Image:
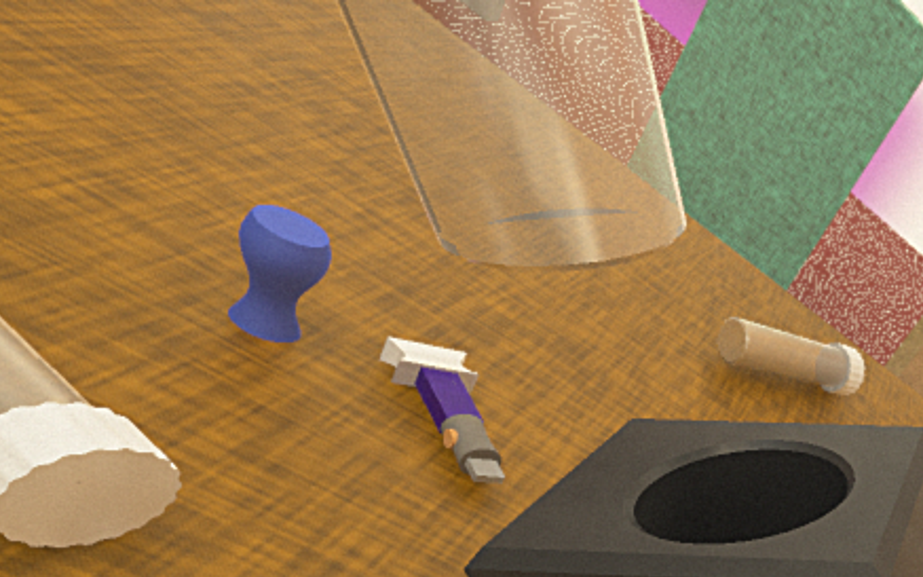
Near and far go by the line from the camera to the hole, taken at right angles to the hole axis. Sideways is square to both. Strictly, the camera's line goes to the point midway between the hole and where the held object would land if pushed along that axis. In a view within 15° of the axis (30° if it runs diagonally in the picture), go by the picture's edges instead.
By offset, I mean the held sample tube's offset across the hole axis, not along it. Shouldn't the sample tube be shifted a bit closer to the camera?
Yes
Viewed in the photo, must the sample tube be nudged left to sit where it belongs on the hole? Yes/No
No
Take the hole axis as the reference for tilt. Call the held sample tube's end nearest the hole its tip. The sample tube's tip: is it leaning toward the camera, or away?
away
